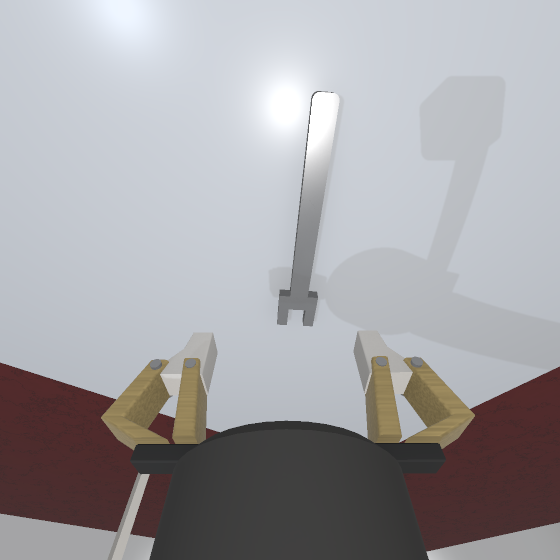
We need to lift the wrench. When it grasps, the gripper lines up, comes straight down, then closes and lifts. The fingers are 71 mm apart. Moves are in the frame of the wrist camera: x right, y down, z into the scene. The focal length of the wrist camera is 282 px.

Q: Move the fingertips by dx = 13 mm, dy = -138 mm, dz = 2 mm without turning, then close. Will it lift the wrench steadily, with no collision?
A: No

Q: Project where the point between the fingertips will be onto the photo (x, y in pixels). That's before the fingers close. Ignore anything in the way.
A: (310, 74)

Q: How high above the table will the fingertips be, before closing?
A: 3 mm
